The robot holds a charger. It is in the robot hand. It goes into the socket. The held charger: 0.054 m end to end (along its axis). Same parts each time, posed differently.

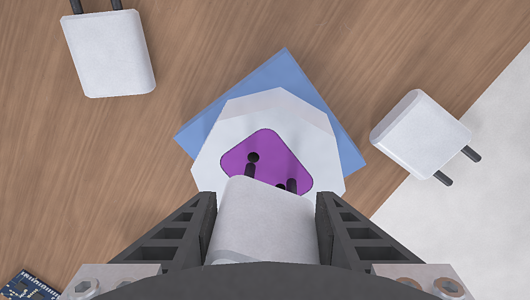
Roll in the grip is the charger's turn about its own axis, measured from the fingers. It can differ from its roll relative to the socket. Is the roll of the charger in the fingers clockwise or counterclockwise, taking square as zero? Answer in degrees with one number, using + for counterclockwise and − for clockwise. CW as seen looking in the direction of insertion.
-23

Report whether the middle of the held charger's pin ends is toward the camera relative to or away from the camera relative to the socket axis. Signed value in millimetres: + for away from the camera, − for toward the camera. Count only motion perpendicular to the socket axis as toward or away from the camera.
-0.1

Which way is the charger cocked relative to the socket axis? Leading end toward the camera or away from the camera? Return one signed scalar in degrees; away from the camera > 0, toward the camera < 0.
-5

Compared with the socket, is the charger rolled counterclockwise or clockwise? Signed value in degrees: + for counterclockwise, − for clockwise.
30

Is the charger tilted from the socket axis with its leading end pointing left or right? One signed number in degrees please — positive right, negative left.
1
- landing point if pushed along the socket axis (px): (271, 173)

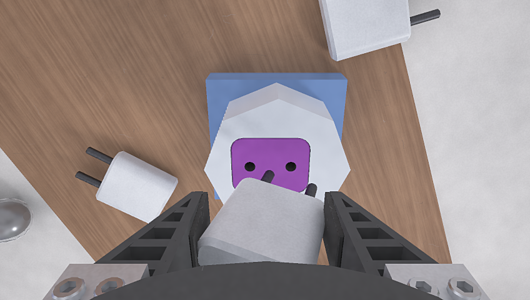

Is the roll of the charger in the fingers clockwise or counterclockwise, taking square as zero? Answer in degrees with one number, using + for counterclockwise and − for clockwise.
-10

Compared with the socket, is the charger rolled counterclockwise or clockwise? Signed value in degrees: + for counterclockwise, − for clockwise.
-10

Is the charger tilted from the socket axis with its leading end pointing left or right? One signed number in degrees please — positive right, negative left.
16
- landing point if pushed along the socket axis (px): (289, 166)

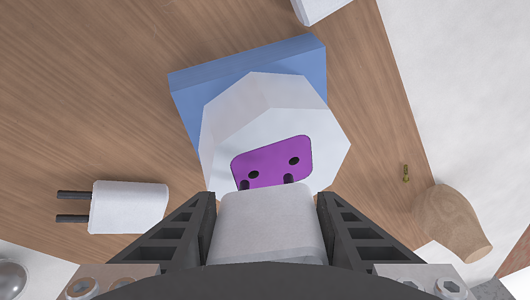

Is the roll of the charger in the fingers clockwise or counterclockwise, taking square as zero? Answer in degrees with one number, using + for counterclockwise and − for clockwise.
10

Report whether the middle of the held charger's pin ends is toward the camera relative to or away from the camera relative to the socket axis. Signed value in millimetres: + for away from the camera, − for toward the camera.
0.2

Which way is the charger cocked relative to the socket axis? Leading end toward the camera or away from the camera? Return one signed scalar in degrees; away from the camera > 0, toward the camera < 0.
23

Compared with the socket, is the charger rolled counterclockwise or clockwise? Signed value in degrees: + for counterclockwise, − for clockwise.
-2

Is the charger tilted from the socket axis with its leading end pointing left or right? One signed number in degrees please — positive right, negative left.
10
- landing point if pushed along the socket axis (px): (263, 172)

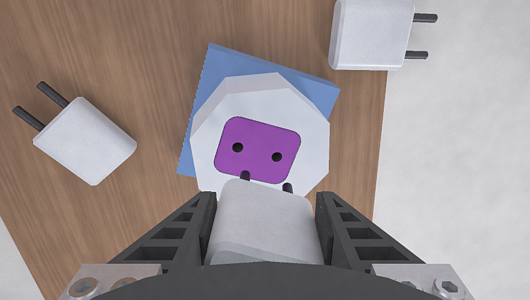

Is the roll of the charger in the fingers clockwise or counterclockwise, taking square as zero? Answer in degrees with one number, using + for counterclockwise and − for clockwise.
-18

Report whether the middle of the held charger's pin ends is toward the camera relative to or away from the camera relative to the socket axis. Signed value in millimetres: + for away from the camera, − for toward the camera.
7.3

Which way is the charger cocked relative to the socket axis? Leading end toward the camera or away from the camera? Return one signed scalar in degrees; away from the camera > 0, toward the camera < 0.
4

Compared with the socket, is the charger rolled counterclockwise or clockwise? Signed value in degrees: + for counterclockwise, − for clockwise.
0

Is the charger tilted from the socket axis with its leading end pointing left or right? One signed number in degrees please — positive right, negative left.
7
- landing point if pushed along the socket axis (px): (262, 165)

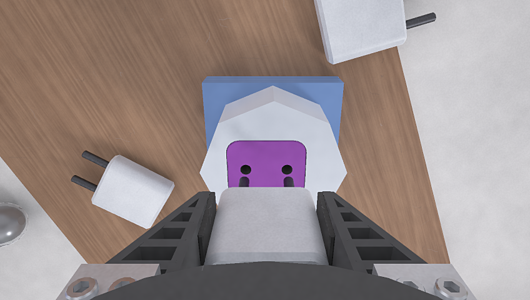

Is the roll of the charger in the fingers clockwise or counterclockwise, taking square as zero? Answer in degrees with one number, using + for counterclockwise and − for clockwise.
0

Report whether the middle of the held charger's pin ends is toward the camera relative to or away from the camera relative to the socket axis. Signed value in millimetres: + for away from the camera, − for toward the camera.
0.0

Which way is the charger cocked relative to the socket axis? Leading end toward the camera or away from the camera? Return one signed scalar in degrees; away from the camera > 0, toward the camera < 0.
0

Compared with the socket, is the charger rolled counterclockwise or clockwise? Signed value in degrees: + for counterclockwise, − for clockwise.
0

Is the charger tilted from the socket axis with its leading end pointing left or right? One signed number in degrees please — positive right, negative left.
0
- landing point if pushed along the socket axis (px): (266, 169)
